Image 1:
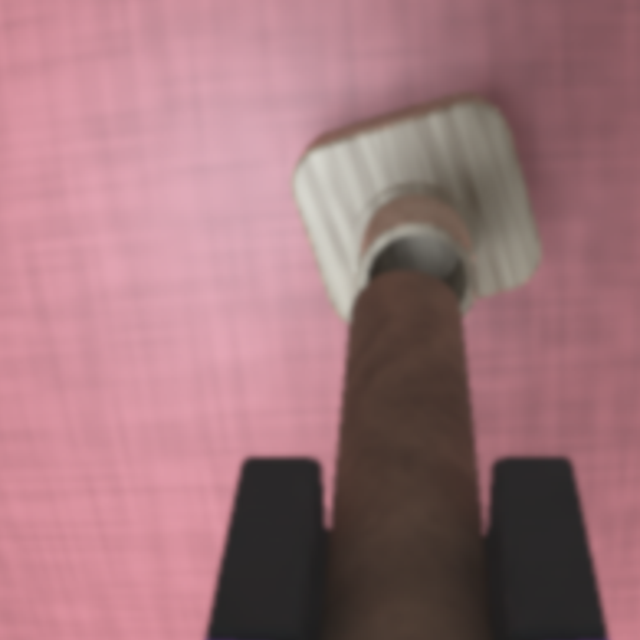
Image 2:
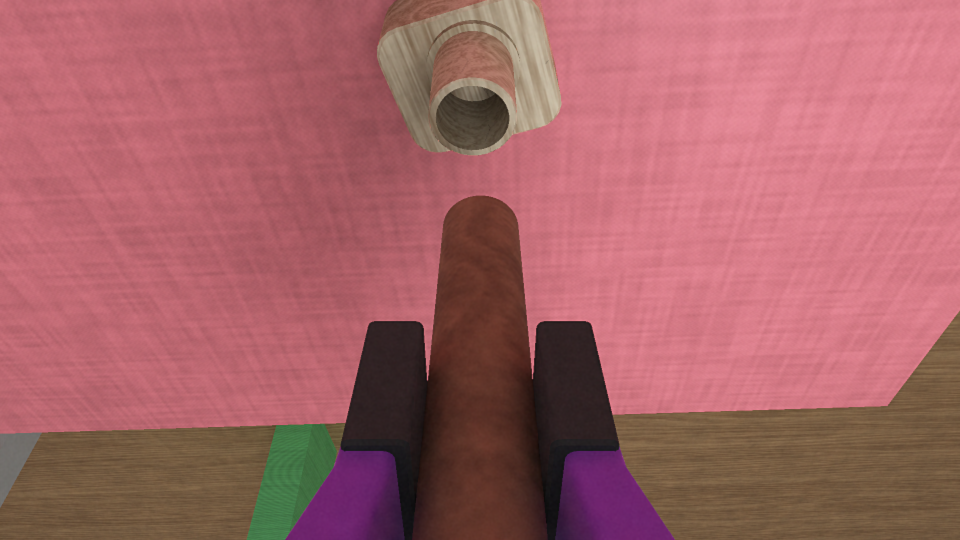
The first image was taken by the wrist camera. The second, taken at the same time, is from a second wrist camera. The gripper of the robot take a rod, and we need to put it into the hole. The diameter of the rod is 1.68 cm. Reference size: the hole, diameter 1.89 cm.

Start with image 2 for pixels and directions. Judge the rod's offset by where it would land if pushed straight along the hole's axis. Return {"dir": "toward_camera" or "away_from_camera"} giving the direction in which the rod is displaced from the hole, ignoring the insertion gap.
{"dir": "away_from_camera"}

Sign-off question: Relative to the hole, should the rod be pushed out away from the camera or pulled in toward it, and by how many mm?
In toward the camera, 6 mm

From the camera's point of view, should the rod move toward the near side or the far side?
Toward the near side.

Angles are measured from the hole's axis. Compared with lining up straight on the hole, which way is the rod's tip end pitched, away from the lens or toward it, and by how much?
Away from the lens, 10°

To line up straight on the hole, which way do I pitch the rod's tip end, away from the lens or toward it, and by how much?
Toward the lens, 10°

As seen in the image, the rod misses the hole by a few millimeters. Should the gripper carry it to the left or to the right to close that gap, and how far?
To the left, 2 mm
